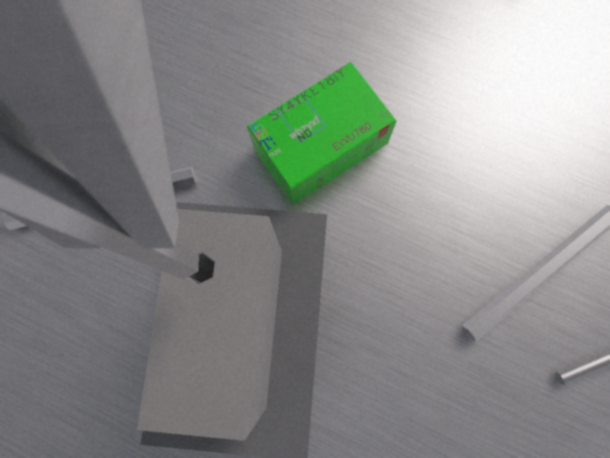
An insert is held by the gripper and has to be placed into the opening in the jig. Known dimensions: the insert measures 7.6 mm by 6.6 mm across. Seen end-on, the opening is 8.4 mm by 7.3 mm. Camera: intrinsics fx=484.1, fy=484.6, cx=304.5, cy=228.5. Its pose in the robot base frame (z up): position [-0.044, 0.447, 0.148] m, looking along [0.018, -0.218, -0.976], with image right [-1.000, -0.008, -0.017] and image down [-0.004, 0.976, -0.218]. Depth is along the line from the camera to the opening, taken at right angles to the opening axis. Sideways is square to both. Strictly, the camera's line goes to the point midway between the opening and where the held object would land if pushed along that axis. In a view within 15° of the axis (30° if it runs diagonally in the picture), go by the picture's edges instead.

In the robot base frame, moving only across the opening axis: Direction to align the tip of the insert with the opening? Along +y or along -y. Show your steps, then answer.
Move toward the bottom of the picture ≈ -0.8 mm, along [0.49, 0.87, 0.00]
Move to the far side ≈ 0.8 mm, along [0.87, -0.49, 0.00]
y: -0.8 × 0.87 + 0.8 × -0.49 = -1.1 mm
So: -y

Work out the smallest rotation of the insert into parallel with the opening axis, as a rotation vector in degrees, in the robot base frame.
[0, -2, 0]

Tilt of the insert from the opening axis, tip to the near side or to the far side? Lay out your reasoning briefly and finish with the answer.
If it were straight, the insert would be seen about 17° from end-on
It's seen about 19° from end-on
Its tail end leans 19 - 17 = 2° to the far side, so its tip points to the near side
So: Near side

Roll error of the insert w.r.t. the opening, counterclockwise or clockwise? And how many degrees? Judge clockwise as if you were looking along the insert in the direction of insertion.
5° counterclockwise

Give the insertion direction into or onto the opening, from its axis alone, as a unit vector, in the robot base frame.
[0.00, 0.00, -1.00]

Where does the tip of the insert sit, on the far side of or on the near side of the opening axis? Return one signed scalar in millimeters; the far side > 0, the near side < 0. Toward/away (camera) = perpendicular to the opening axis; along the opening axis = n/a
-0.8

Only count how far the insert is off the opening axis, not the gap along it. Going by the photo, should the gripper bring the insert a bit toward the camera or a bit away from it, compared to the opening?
A bit away from the camera, 0.8 mm.

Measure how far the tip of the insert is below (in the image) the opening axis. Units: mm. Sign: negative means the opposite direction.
0.8

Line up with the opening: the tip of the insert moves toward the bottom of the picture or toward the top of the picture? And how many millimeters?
0.8 mm up
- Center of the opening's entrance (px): (199, 268)
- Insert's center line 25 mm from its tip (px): (143, 242)
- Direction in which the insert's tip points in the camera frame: [0.05, 0.22, 0.97]
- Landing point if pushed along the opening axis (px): (200, 272)
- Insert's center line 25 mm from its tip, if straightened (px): (148, 242)
